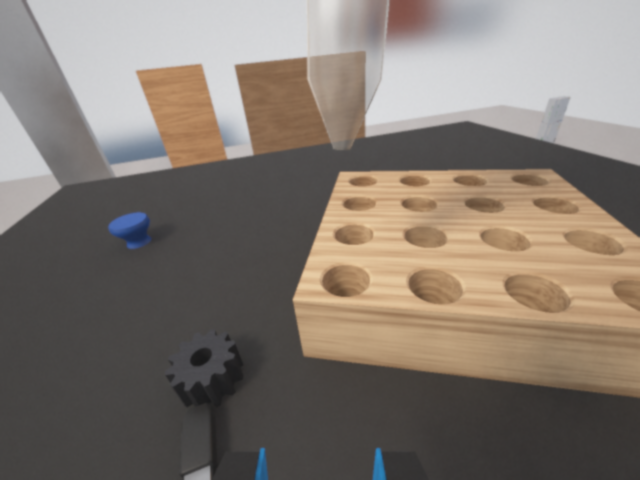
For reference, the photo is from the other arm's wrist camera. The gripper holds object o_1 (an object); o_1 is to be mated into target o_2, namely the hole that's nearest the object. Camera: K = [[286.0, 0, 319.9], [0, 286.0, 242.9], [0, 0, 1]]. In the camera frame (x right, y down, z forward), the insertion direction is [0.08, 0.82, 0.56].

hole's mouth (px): [345, 278]
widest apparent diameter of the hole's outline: 48 px
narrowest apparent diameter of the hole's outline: 32 px
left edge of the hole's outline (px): [321, 278]
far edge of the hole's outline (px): [345, 263]
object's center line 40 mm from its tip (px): [346, 32]
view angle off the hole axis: 49°
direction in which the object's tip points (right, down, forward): [0.00, 0.88, 0.47]
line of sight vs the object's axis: 80°
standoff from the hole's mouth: 80.0 mm
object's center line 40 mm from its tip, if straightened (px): [336, 31]
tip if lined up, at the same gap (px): [339, 143]
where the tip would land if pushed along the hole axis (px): [347, 287]

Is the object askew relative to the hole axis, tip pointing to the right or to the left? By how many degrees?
left, 5°

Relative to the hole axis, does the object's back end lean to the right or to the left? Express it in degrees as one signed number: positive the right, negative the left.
+5

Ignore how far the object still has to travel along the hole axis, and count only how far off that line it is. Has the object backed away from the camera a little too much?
No

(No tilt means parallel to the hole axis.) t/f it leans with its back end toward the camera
false

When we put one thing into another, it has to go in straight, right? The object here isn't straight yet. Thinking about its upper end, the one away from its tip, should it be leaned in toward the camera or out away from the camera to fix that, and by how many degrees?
In toward the camera, 6 degrees.
